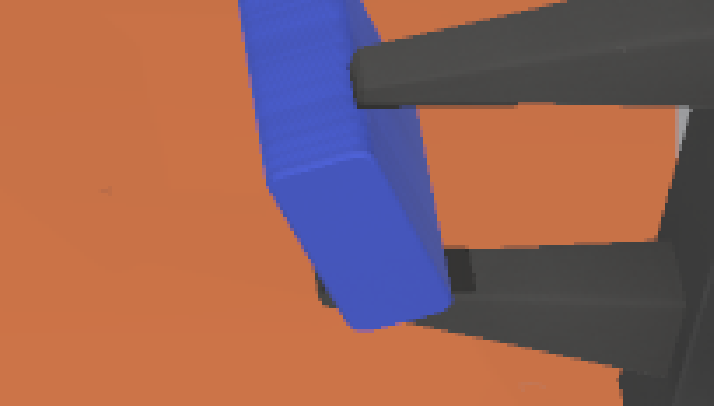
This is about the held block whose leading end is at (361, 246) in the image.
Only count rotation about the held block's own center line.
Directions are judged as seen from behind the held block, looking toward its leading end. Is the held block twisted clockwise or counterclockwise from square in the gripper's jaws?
Clockwise

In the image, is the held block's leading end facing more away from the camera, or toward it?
Toward

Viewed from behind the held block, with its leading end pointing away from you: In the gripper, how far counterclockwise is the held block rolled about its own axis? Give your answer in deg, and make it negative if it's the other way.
-25

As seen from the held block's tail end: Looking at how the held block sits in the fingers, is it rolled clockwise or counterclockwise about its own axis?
Clockwise
